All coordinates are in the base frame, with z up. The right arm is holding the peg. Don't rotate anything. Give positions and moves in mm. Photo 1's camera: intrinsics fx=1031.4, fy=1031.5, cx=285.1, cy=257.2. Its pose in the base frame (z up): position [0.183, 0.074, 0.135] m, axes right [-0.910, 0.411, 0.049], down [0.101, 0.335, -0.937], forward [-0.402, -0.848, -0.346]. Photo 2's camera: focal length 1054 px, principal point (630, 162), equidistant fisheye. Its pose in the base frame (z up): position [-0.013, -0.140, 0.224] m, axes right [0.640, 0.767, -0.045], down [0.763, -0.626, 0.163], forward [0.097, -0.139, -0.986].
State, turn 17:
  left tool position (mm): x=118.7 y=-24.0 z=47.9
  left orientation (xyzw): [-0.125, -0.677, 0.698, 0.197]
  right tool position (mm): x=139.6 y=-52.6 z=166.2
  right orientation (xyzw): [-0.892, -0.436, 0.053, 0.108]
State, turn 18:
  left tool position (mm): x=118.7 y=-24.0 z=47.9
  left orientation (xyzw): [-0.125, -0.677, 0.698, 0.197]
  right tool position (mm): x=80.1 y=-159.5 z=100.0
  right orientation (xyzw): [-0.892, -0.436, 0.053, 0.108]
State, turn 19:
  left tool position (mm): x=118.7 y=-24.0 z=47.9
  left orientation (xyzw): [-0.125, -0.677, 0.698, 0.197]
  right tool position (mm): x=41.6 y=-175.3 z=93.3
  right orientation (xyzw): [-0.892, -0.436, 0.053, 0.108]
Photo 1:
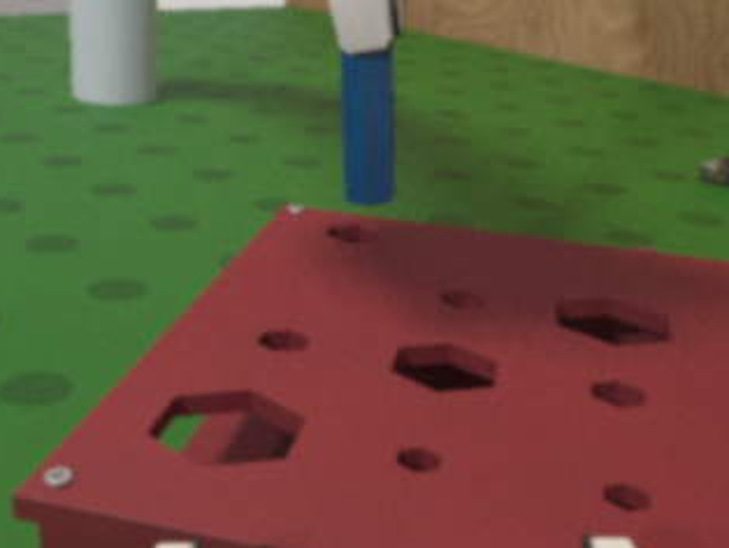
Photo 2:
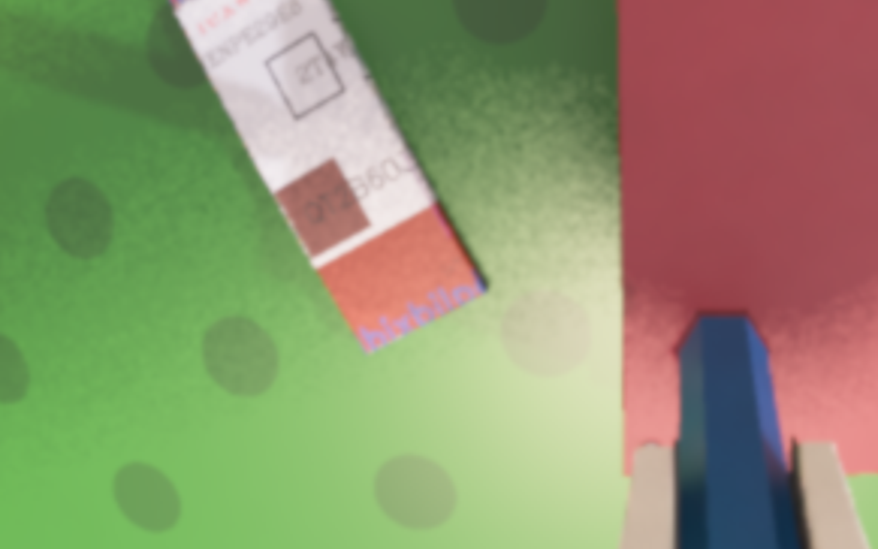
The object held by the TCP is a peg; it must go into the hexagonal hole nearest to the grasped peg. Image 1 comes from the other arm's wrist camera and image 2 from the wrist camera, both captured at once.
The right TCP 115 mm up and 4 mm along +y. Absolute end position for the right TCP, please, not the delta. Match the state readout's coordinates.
x=41.6 y=-171.3 z=208.3
